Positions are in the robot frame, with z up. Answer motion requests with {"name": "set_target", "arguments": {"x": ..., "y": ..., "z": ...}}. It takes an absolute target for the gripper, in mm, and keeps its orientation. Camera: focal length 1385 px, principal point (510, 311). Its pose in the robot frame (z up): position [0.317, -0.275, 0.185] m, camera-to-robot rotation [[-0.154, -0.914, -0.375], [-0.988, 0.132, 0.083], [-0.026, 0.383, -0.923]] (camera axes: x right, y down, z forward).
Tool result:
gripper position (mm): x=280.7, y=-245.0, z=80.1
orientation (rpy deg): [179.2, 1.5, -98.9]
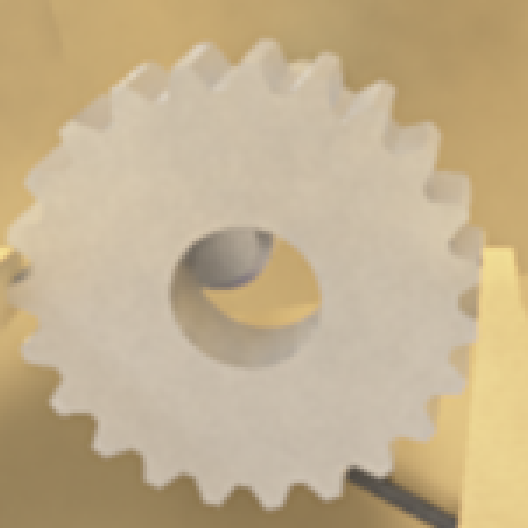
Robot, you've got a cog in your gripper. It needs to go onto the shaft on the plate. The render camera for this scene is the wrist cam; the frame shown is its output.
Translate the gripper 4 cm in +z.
{"name": "set_target", "arguments": {"x": 280.7, "y": -245.0, "z": 120.1}}
